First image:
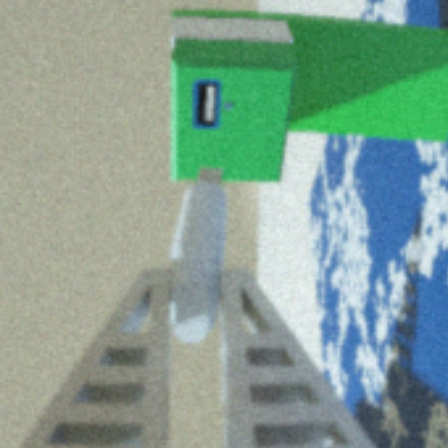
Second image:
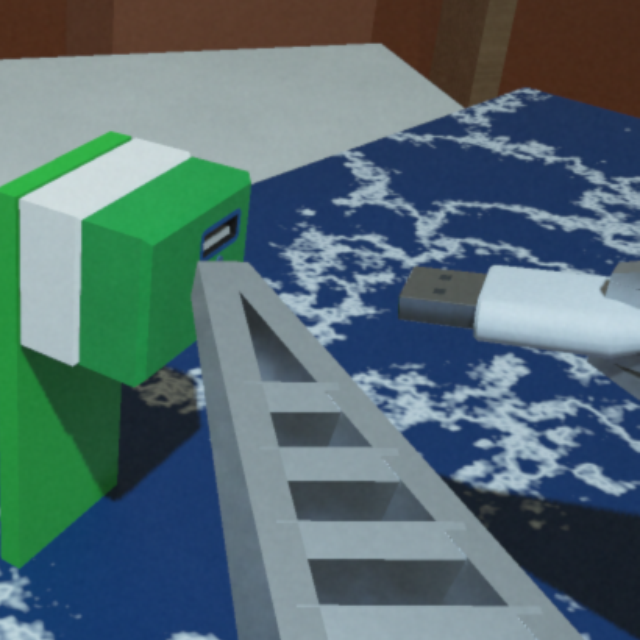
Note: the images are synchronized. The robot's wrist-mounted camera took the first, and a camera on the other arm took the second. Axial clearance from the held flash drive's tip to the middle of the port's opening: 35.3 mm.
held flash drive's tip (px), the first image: (210, 194)
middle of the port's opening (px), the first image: (206, 105)
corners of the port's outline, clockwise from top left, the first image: (197, 83), (217, 83), (215, 125), (196, 125)
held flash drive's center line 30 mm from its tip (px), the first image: (195, 284)
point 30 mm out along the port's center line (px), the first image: (209, 178)
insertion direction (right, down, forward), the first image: [0.01, -0.74, 0.67]
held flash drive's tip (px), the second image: (405, 292)
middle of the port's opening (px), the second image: (220, 235)
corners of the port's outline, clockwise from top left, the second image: (204, 235), (238, 213), (235, 235), (202, 258)
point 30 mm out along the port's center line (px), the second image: (375, 283)
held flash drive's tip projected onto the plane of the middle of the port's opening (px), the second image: (220, 235)
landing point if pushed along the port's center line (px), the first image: (206, 104)
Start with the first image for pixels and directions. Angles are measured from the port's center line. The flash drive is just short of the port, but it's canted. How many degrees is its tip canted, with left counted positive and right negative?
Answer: -5.5°
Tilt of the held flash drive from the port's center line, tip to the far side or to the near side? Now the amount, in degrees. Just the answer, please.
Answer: far side, 11.0°
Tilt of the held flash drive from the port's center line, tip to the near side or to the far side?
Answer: far side
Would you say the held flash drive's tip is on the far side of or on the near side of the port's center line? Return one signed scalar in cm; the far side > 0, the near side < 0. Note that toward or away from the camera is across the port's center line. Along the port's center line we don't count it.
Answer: 0.00
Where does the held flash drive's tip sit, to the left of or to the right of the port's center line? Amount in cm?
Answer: 0.00 cm
